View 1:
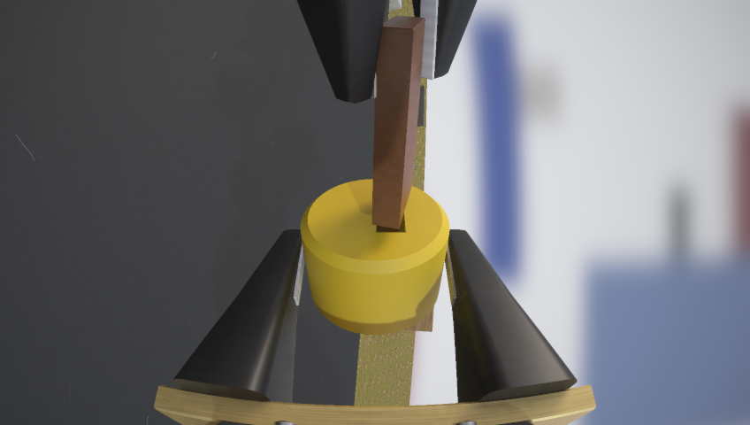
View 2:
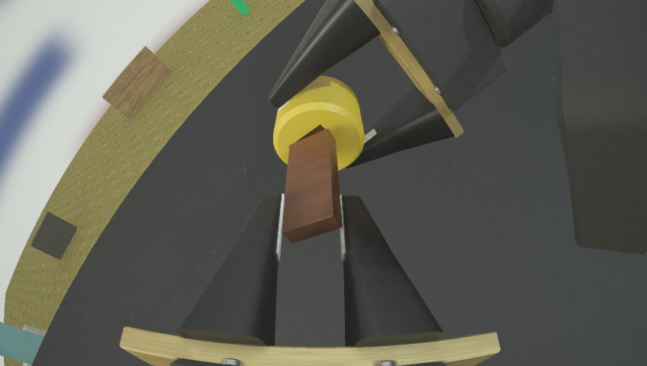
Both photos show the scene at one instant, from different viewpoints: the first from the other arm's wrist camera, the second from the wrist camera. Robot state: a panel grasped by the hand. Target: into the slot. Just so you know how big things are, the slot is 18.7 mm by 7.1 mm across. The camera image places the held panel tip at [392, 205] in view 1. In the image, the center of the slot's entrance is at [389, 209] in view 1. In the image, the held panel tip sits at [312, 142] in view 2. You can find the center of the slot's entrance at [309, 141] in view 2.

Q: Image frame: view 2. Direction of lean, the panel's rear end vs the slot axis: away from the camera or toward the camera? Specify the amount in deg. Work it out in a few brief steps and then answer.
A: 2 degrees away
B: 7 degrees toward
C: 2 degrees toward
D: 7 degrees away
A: If it were straight, the panel would be seen about 38° from end-on
It's seen about 36° from end-on
Its rear end leans 38 - 36 = 2° toward the camera, so its tip points away from the camera
Answer: C
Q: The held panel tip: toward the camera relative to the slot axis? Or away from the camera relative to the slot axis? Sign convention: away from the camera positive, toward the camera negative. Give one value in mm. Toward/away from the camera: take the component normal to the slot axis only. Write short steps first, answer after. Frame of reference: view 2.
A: View 2: tip at [312, 142], slot at [309, 141]
View 1: tip at [392, 205], slot at [389, 209]
Let g be the gap along the axis, d the offset away from view 2's camera, and s the offset to the right in view 2
s ≈ 1.3 mm
In view 2 it looks 0.2 mm out along the axis: 0.62 g + 0.79 d - 0.01 s = 0.2
In view 1 it looks 0.9 mm across the axis (right is positive): -0.76 d - 0.65 s = 0.9
Solving: g = 3.3 mm, d = -2.3 mm
Answer: -2.3
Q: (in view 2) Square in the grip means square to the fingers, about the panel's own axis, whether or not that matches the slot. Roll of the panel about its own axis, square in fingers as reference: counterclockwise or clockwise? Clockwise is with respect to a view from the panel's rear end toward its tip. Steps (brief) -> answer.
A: Across its tip, its midline runs from [293, 150] to [332, 133]
Square in the fingers, that would run from [290, 141] to [334, 142]
So it's rolled about 29° counterclockwise
Answer: Counterclockwise
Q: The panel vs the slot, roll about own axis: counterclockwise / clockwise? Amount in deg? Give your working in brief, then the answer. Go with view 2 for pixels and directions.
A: Across its tip, its midline runs from [293, 150] to [332, 133]
Matched to the slot, that would run from [296, 153] to [329, 130]
So it's rolled about 14° clockwise
Answer: Clockwise, 14 degrees
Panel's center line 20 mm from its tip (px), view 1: [397, 135]
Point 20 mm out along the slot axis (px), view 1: [391, 142]
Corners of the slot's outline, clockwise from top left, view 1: [376, 190], [400, 190], [404, 231], [376, 231]
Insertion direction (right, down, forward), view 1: [0.00, 0.81, 0.59]
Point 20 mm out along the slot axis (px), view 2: [308, 173]
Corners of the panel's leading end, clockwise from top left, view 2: [289, 144], [328, 127], [335, 139], [297, 155]
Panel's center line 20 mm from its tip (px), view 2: [312, 174]
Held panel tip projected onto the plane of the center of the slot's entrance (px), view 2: [312, 137]
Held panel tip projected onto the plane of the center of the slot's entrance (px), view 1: [392, 215]
